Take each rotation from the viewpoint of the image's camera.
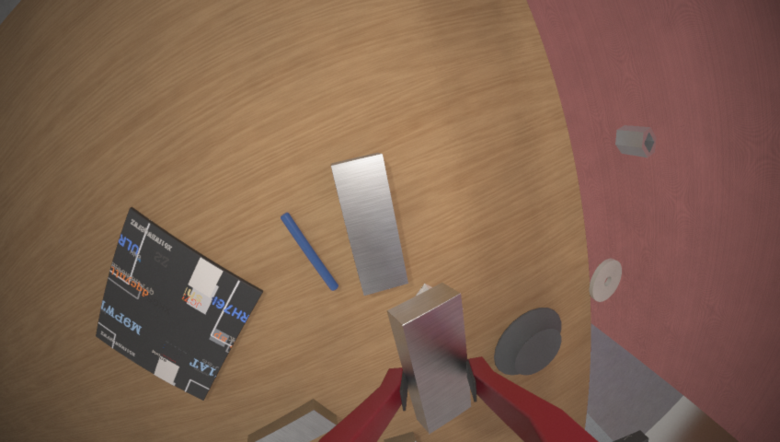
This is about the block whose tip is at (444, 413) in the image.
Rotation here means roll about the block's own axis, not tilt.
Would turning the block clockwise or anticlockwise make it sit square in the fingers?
clockwise
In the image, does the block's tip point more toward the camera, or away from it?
away
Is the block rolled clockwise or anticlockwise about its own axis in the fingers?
anticlockwise
